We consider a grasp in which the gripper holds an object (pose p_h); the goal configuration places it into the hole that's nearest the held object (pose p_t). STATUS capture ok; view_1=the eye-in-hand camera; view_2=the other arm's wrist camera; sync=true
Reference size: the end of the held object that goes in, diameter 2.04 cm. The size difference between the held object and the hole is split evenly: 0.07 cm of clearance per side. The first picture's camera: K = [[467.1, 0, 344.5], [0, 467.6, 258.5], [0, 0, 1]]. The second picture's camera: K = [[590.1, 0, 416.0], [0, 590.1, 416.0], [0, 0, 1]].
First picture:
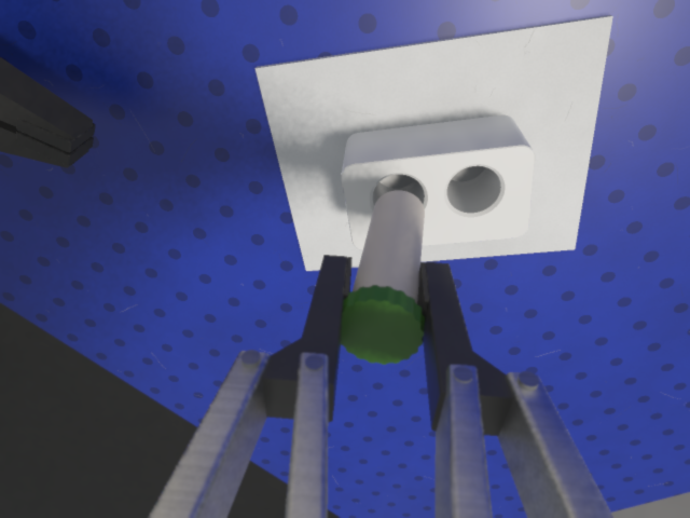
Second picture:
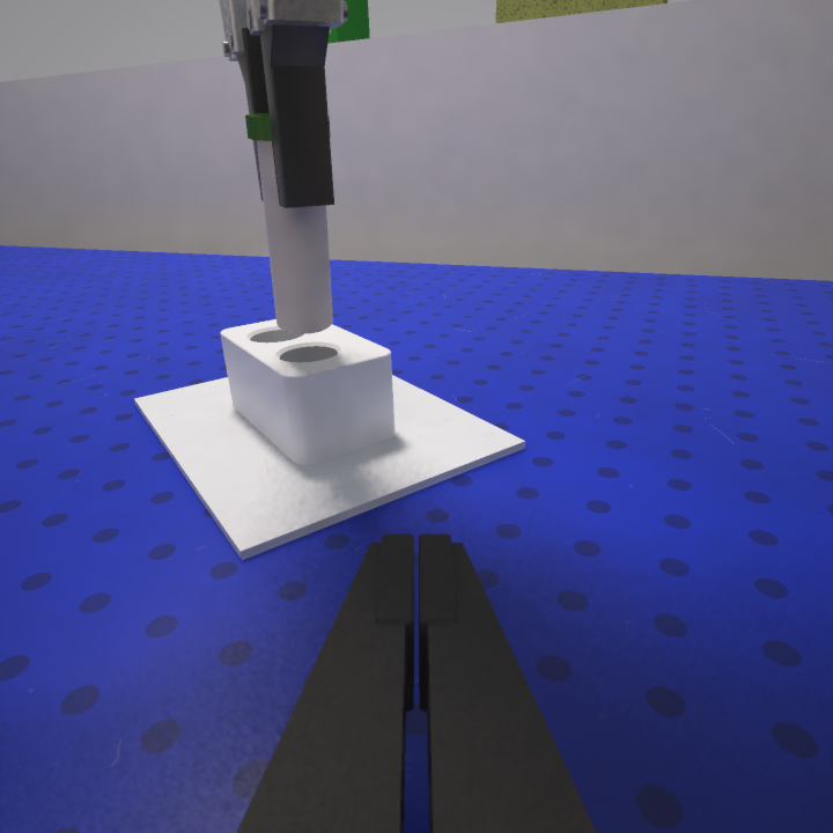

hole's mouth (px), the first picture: x=398, y=199
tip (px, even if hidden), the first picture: x=399, y=212
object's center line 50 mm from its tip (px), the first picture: x=385, y=291
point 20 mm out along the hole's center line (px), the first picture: x=399, y=224
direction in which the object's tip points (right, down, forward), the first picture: [0.18, -0.58, 0.79]
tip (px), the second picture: x=305, y=324
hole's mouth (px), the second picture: x=308, y=351
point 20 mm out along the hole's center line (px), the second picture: x=302, y=298
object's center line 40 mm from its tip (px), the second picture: x=295, y=211
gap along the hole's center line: 10 mm
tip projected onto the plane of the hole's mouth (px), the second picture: x=308, y=351
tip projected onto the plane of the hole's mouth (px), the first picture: x=398, y=199

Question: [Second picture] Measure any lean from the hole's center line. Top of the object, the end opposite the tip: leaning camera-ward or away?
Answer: Camera-ward

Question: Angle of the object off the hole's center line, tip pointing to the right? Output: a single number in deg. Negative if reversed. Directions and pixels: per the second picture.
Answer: -2

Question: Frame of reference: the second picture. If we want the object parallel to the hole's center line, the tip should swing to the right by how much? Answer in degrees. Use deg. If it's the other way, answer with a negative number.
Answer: 2
